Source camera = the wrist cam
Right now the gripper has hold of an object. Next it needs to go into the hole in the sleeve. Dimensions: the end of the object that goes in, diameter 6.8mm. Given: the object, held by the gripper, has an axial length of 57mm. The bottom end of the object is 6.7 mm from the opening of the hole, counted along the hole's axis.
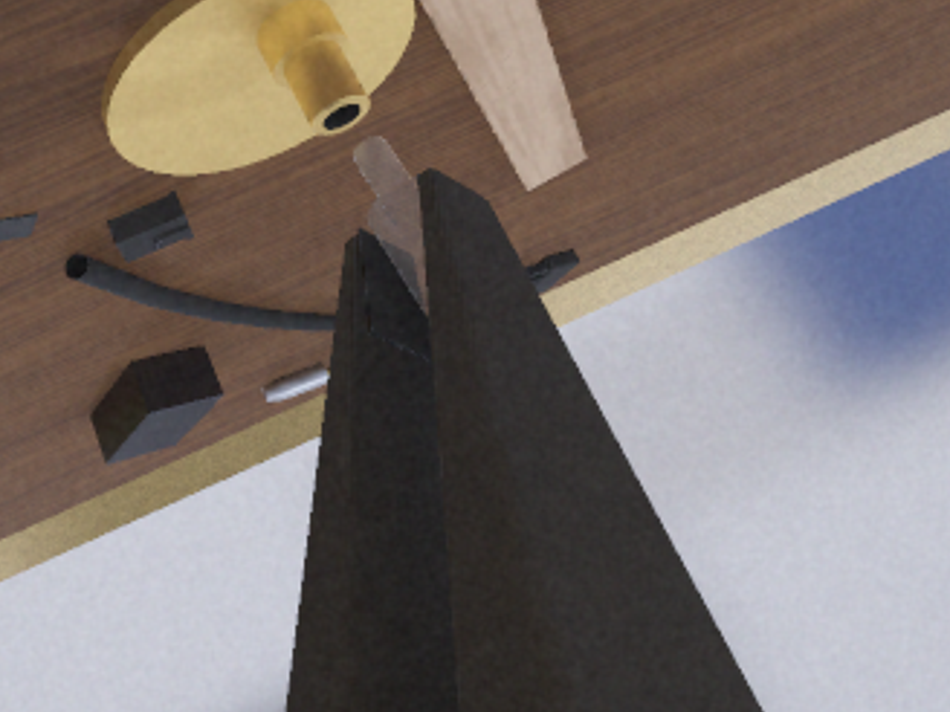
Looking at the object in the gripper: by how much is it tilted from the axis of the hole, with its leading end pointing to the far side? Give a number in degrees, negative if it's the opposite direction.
2.4
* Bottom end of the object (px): (368, 147)
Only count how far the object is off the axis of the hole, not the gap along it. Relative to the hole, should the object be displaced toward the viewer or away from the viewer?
Toward the viewer
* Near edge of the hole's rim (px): (337, 109)
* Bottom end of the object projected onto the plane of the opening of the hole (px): (352, 118)
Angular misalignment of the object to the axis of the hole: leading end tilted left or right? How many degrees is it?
Left, 4.3°
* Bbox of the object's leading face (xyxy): [351, 135, 384, 159]
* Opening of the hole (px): (342, 117)
